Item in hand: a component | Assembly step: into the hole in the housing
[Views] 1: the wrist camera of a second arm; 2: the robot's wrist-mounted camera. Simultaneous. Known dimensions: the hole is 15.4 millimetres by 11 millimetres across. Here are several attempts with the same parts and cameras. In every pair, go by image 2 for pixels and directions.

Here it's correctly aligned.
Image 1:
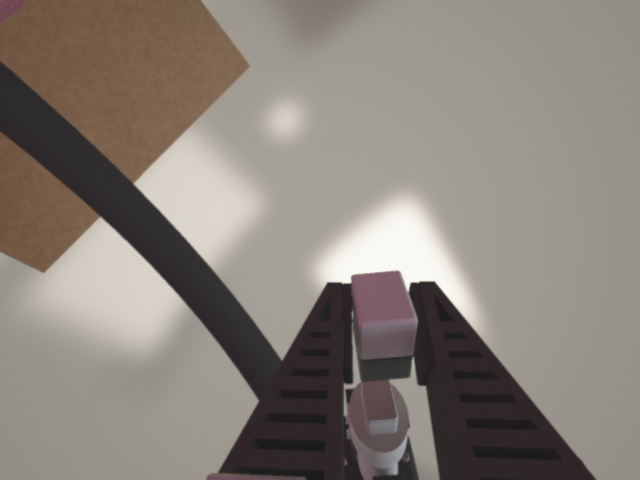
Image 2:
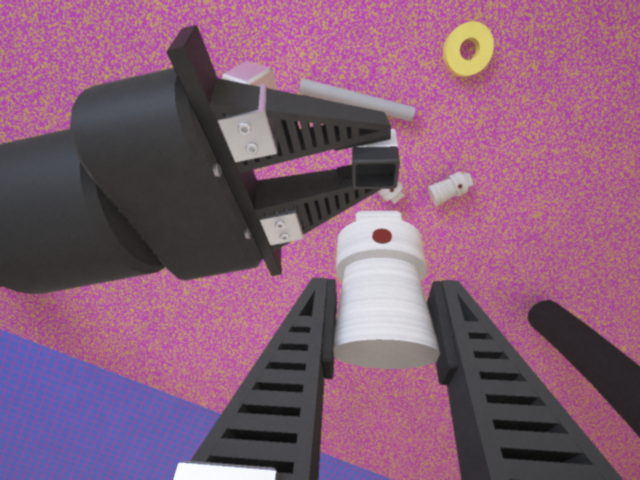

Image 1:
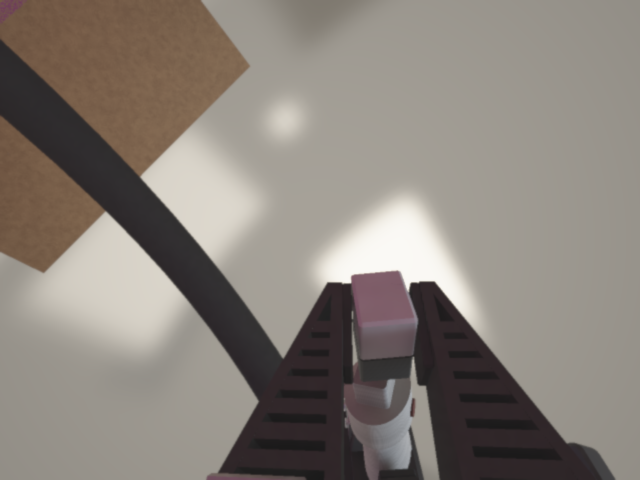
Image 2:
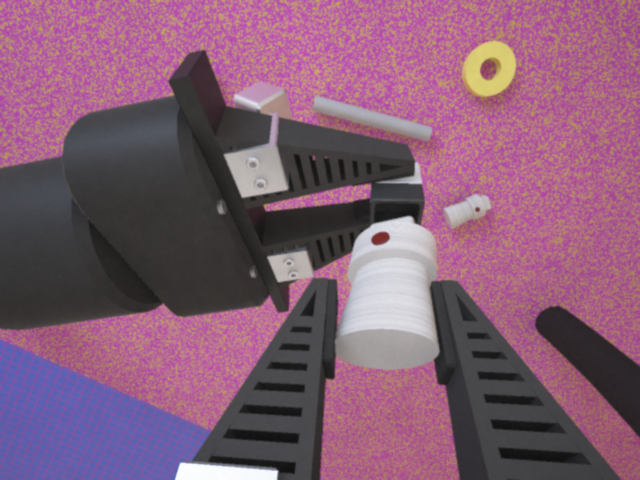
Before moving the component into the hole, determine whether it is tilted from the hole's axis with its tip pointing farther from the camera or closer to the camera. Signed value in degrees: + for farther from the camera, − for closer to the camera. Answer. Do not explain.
6
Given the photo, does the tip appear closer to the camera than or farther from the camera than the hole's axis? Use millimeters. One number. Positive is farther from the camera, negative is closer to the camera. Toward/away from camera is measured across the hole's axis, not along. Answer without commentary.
1.7
